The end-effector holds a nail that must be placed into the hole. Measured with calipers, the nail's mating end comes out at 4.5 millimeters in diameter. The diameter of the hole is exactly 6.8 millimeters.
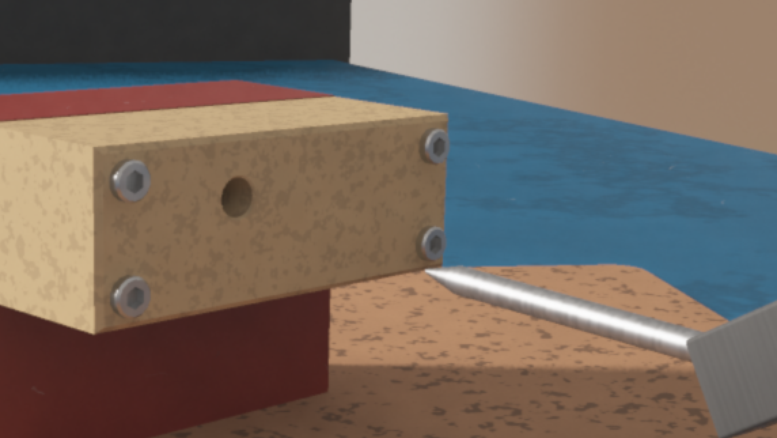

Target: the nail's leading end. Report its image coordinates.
(426, 271)
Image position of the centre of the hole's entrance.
(238, 197)
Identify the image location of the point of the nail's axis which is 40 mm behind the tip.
(633, 329)
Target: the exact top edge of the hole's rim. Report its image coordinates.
(242, 178)
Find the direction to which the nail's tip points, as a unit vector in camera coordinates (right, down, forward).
[-0.77, -0.21, 0.60]
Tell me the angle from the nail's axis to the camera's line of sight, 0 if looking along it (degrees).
50 degrees
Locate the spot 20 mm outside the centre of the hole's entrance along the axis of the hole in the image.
(322, 215)
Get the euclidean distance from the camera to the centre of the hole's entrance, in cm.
28.7 cm
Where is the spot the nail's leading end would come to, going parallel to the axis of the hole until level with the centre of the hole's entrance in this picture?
(267, 234)
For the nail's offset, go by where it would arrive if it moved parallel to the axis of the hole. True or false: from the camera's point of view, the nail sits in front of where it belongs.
False
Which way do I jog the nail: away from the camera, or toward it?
toward
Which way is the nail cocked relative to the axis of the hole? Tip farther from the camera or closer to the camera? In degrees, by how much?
closer, 1 degree
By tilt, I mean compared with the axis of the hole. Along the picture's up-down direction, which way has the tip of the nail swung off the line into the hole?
Upward
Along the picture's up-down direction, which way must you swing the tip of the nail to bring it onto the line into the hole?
Downward
